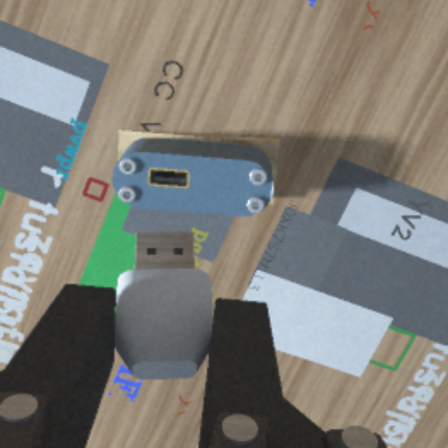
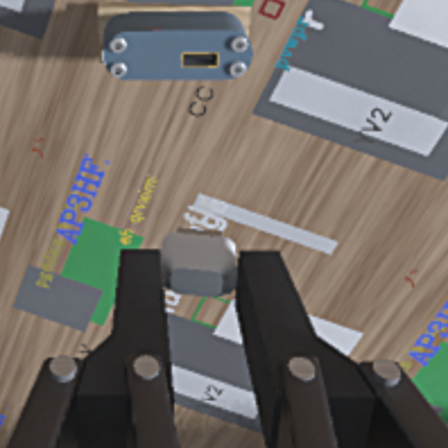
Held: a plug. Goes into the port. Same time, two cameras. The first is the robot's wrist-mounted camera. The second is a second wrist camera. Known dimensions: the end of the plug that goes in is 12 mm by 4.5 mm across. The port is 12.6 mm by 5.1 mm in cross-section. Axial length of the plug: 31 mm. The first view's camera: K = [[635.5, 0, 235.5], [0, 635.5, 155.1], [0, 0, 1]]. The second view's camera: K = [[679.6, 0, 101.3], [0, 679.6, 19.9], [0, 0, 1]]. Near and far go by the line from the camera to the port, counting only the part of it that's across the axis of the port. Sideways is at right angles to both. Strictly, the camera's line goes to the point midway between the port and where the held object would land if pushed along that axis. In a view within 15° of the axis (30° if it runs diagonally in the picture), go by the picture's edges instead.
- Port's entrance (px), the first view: [168, 178]
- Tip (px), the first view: [164, 237]
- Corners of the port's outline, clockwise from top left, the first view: [150, 169], [187, 172], [187, 186], [149, 183]
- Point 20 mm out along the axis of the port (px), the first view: [160, 199]
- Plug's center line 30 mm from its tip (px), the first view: [164, 364]
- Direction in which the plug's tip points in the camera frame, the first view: [-0.09, -0.65, 0.75]
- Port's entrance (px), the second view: [200, 59]
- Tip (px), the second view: [199, 237]
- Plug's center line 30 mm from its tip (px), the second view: [196, 280]
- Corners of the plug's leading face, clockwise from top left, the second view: [177, 227], [222, 230], [221, 247], [176, 243]
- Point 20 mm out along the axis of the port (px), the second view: [207, 86]
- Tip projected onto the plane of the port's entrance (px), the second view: [175, 94]
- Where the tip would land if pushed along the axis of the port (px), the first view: [196, 139]
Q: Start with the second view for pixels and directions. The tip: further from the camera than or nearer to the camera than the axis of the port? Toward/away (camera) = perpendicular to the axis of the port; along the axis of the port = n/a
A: Further
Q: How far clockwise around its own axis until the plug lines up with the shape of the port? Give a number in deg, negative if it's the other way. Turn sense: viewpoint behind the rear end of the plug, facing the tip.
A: -1
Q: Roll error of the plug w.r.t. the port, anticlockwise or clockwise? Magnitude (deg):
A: Clockwise, 1 degree
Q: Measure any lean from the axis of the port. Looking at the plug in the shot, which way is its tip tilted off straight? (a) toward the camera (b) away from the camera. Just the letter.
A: b
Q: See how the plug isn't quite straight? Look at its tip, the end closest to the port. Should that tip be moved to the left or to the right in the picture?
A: Left
